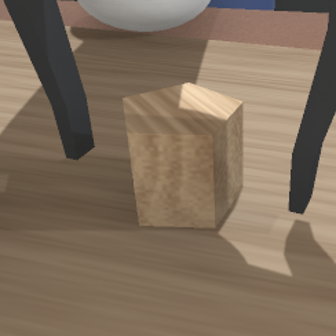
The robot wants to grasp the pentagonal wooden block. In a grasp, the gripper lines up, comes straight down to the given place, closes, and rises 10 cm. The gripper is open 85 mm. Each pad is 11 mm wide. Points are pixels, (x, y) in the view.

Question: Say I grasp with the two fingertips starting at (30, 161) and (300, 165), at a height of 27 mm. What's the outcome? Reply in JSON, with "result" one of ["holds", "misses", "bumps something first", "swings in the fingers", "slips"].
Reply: {"result": "holds"}
